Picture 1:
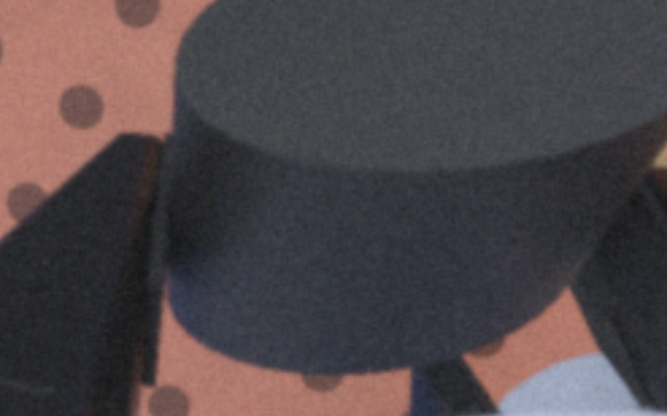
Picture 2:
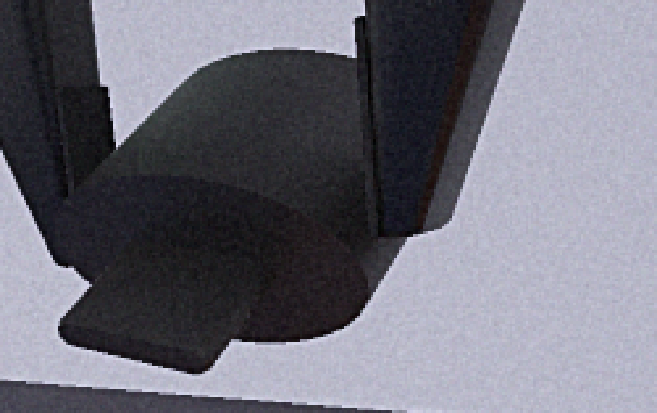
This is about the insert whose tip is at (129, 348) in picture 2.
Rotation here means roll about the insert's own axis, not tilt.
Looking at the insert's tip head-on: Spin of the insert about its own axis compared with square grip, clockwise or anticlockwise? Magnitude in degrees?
16 deg clockwise
